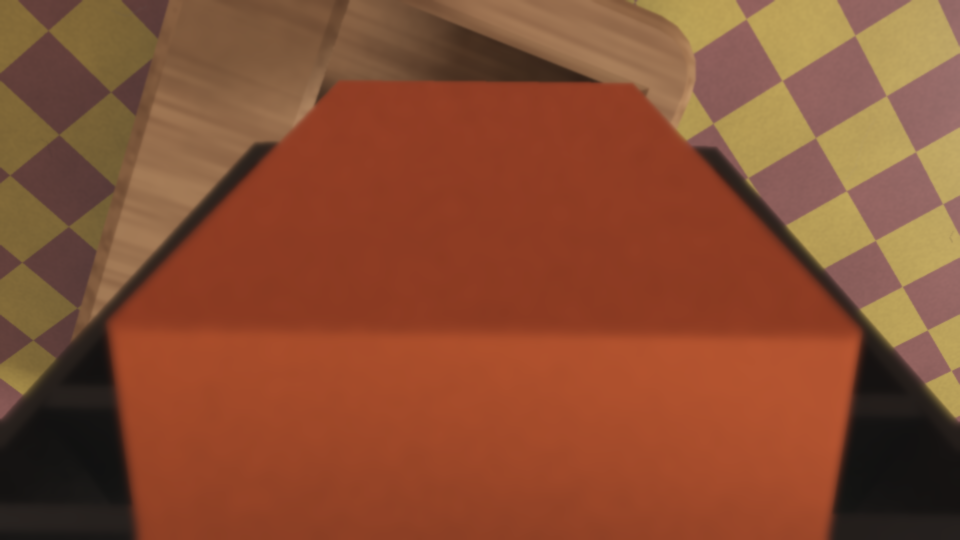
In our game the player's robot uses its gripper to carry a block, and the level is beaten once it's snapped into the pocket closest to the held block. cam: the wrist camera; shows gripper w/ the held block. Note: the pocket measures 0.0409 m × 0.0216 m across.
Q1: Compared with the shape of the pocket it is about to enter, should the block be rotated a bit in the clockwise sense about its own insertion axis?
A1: Yes
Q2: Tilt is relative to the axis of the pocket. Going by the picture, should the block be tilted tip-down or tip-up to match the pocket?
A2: tip-down
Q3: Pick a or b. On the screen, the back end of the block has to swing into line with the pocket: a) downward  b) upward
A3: b
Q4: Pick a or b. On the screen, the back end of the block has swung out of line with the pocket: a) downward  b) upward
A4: a
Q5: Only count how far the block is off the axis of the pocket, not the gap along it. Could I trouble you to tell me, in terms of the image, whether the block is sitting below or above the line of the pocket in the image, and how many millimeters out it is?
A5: Below, 1.1 mm
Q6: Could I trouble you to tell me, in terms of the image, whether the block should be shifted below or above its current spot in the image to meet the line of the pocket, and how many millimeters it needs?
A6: Above, 1.1 mm
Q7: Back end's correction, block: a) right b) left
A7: a
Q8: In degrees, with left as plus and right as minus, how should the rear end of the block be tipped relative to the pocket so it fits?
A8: -7°
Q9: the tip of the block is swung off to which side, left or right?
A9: right
